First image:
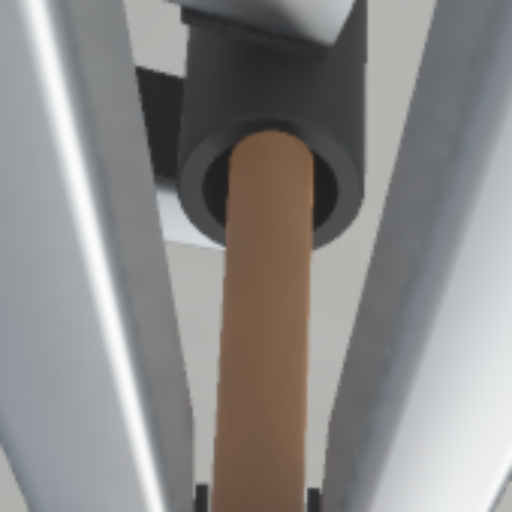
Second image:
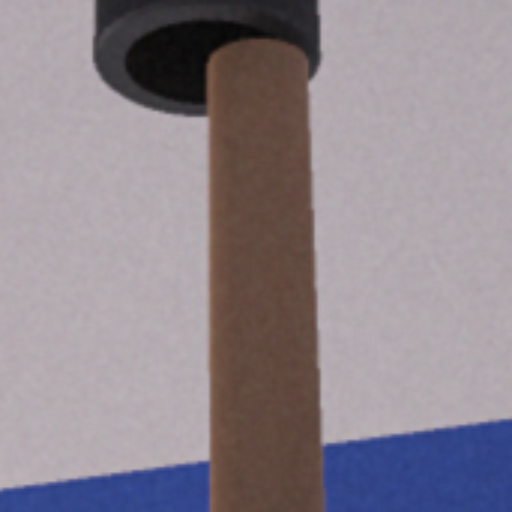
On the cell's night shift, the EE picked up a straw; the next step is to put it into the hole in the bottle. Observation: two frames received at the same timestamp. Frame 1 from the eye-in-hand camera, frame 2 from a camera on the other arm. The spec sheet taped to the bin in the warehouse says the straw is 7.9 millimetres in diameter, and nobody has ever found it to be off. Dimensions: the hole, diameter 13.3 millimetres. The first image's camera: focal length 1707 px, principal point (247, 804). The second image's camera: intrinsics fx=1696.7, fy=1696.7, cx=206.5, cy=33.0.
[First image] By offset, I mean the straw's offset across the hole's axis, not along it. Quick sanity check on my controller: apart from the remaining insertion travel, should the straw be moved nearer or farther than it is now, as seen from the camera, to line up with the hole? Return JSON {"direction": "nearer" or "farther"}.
{"direction": "farther"}
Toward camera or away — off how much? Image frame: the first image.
4 mm toward the camera.
